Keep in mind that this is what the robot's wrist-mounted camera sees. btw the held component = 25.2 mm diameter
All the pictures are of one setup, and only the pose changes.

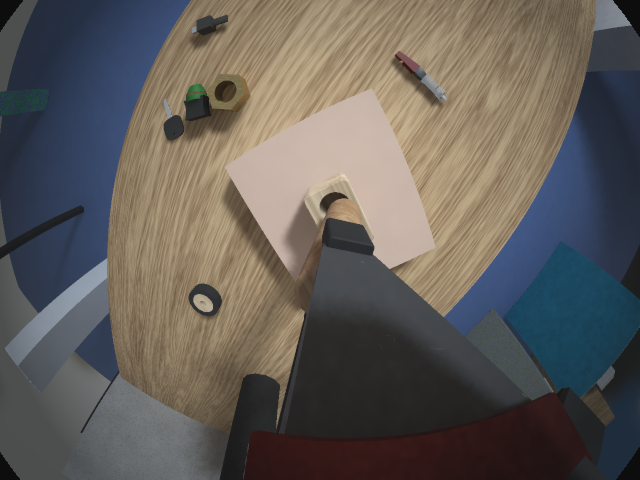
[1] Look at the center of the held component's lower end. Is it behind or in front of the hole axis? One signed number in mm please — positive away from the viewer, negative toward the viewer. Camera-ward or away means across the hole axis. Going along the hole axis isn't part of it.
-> 2.9
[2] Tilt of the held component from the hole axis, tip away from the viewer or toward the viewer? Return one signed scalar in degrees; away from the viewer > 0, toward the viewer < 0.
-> 2
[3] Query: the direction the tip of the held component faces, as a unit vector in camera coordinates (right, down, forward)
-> [0.15, -0.38, 0.91]

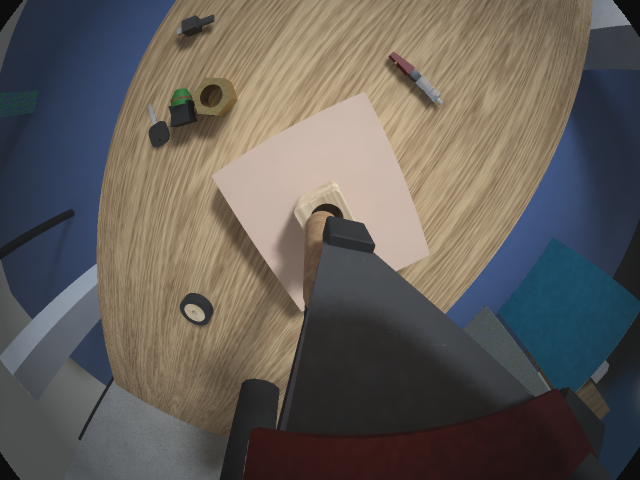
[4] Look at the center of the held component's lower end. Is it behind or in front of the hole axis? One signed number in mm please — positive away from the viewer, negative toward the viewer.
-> 4.8
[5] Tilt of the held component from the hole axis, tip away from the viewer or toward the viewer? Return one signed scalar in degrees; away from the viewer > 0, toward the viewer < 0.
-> 7
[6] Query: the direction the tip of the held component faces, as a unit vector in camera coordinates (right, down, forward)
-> [-0.04, -0.29, 0.96]

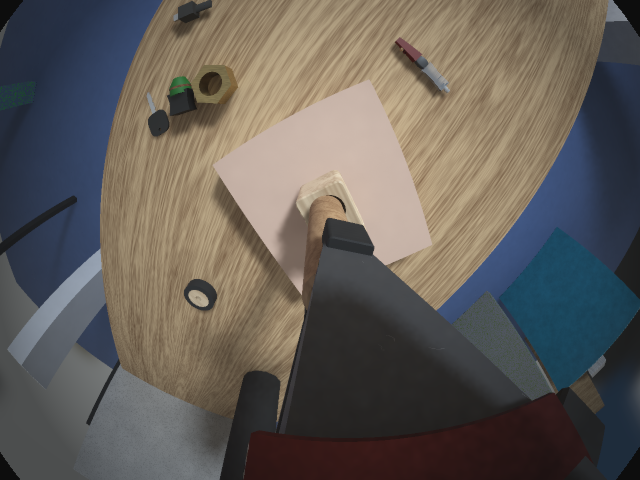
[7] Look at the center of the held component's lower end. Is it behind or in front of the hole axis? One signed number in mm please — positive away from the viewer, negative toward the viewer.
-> -0.8
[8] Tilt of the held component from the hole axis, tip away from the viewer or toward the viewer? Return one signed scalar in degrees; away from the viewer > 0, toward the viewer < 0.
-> 5
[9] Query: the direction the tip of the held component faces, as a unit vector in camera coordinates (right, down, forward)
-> [-0.01, -0.41, 0.91]

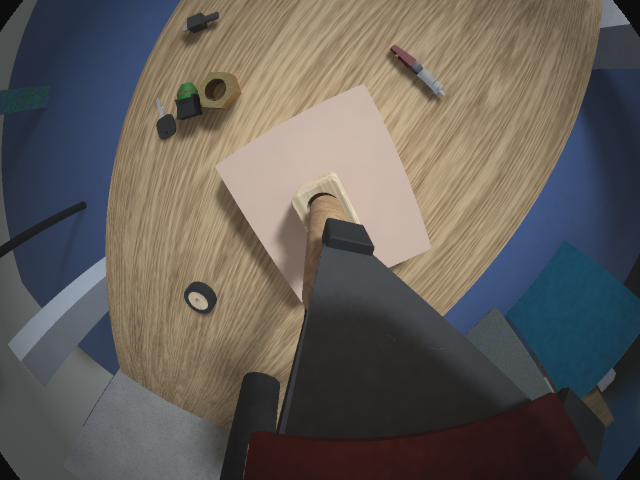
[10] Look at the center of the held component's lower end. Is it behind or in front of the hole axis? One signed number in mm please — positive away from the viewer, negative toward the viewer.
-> 0.3
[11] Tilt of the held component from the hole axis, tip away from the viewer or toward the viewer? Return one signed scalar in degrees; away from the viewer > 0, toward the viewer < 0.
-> 1
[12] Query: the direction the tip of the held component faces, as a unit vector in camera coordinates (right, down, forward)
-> [-0.01, -0.41, 0.91]

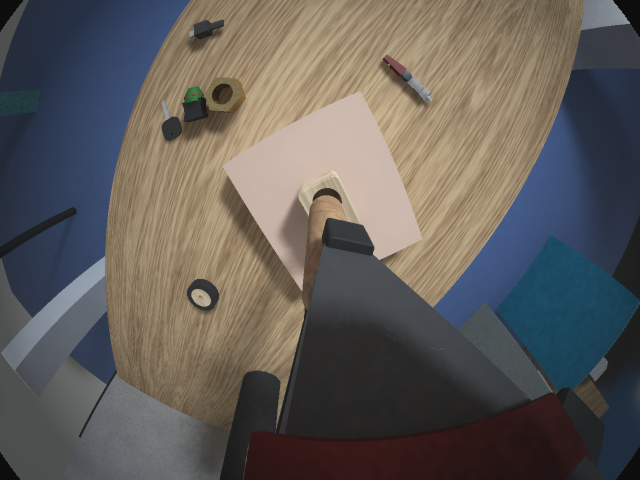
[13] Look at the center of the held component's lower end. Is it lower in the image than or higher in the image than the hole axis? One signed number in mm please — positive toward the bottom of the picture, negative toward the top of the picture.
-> -0.5
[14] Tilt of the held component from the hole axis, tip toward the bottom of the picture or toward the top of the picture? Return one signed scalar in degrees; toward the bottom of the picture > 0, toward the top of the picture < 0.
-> 0
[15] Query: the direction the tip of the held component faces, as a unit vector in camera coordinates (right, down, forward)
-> [-0.01, -0.41, 0.91]
